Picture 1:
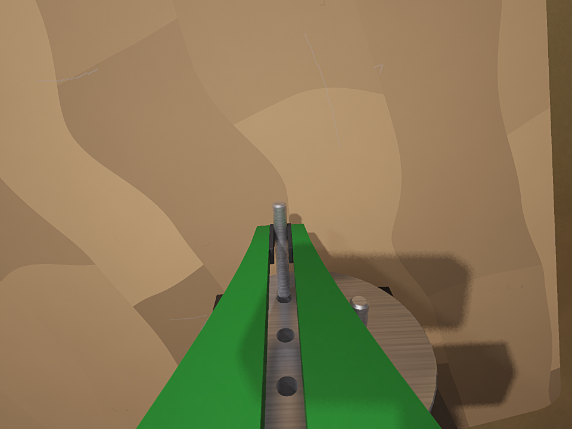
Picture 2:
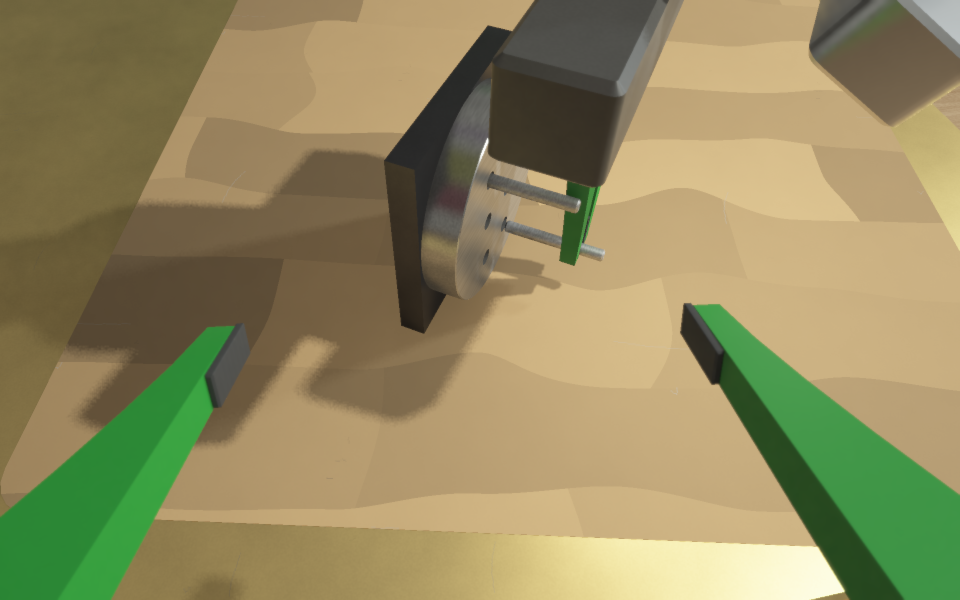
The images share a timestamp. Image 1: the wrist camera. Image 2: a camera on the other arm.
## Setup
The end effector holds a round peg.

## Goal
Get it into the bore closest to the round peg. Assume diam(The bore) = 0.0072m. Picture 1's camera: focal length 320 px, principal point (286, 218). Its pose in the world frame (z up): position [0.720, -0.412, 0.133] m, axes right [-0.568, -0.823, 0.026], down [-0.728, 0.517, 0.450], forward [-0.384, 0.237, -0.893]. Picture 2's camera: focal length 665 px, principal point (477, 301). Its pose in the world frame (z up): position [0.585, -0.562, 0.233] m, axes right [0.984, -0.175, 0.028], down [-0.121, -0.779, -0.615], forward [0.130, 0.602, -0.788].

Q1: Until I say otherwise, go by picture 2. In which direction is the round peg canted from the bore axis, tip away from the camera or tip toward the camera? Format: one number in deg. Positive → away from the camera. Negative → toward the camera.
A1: 0
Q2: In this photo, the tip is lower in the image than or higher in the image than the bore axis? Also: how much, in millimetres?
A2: 0.4 mm lower
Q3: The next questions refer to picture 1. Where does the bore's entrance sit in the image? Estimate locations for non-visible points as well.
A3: (284, 297)
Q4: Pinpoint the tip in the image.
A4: (284, 294)
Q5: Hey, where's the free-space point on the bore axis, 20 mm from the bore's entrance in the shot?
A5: (282, 260)
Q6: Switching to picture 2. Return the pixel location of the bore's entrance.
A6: (503, 224)
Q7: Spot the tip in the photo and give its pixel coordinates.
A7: (506, 225)
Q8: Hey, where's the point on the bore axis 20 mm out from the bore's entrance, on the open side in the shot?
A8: (546, 237)
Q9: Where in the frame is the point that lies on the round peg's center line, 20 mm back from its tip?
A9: (548, 238)
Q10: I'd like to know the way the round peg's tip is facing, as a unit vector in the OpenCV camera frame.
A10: [-0.92, -0.32, 0.21]
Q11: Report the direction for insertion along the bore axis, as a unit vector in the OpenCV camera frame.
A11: [-0.92, -0.32, 0.21]
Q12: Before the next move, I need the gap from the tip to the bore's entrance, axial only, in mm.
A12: 1.0
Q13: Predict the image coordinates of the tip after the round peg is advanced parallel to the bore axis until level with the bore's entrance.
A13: (503, 225)
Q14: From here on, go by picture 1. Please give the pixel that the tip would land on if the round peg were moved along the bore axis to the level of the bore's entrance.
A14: (284, 296)
